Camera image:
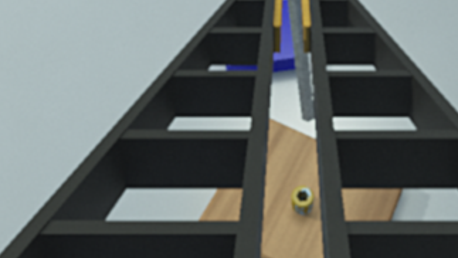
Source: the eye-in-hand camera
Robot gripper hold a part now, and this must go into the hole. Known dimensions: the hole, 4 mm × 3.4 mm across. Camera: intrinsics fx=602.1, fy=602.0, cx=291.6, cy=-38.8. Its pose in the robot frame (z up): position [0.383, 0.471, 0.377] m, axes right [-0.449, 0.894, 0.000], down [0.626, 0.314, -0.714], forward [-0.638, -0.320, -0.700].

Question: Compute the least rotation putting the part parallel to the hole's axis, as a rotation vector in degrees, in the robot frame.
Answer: [-7, 3, 0]

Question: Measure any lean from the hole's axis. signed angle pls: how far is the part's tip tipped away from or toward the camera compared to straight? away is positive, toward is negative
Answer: -6°

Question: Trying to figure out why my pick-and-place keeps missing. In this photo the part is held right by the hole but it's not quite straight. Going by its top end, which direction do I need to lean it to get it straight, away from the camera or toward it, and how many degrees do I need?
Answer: Toward the camera, 6°

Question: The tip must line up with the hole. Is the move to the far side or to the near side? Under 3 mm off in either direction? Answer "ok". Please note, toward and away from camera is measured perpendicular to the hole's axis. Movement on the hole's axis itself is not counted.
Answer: ok

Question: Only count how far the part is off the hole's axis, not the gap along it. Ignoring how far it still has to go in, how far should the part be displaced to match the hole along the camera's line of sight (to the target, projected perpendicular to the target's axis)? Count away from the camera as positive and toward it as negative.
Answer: -1.4 mm

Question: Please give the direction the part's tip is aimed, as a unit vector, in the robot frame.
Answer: [0.06, 0.12, -0.99]

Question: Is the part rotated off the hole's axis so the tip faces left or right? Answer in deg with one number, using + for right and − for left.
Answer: +5

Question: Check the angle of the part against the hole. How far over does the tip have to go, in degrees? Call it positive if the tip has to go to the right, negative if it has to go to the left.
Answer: -5°

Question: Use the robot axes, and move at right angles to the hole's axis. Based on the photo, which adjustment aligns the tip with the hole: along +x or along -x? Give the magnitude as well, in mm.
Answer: +x, 1.6 mm

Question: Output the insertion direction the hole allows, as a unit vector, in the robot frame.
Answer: [0.00, 0.00, -1.00]

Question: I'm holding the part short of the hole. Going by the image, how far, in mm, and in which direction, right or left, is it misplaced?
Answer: 0.8 mm, right

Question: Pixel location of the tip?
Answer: [308, 116]

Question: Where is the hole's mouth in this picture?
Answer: [302, 195]

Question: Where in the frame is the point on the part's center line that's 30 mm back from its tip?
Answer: [298, 32]

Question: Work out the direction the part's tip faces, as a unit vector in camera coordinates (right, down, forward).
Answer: [0.08, 0.78, 0.62]

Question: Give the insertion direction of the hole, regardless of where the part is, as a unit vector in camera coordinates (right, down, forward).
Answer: [0.00, 0.71, 0.70]

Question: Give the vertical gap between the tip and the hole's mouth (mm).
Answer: 42.1 mm

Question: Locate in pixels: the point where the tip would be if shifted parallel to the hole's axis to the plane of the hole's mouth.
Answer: [305, 191]

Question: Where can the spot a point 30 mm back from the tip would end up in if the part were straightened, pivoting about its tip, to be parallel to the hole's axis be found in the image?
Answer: [310, 43]
